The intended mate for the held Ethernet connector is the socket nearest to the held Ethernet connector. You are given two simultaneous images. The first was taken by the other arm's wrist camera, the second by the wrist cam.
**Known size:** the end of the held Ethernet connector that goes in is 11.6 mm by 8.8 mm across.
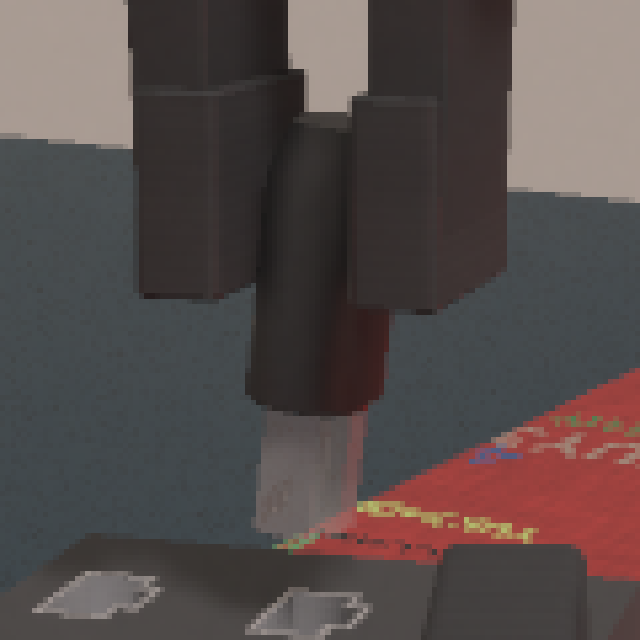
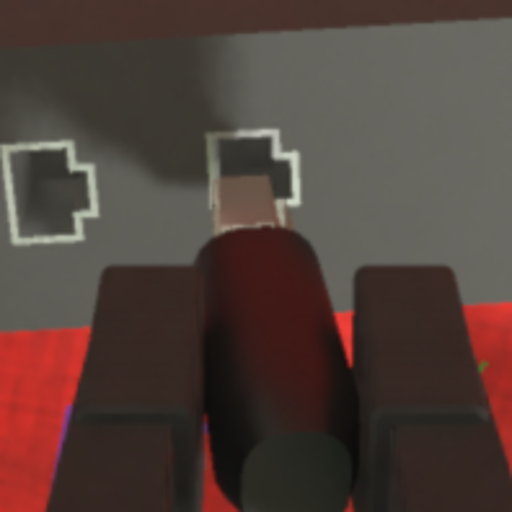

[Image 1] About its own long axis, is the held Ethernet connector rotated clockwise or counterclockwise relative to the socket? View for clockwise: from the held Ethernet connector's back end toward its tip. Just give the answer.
clockwise
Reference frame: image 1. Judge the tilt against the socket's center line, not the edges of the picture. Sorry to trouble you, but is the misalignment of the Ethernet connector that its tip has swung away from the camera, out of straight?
Yes
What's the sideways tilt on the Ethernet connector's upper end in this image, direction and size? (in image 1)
Right, 5°
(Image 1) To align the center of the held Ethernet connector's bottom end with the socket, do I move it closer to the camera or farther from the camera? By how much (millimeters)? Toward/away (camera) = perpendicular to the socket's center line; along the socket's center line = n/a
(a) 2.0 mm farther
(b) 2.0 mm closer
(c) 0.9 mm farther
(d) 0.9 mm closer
d
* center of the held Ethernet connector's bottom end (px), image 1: [301, 522]
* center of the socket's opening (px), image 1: [304, 613]
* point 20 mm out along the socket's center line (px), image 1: [306, 443]
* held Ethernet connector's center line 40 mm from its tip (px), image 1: [336, 181]
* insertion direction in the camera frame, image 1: [-0.03, 0.99, 0.10]
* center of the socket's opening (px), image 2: [245, 181]
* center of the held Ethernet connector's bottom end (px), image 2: [239, 219]
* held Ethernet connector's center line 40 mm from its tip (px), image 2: [286, 435]
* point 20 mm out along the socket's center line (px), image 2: [248, 267]
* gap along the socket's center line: 10.4 mm
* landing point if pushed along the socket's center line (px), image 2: [238, 176]
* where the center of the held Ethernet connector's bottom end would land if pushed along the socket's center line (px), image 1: [300, 610]
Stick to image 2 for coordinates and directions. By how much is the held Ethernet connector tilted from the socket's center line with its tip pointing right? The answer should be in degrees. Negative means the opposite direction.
-6
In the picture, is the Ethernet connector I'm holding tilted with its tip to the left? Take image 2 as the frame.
Yes
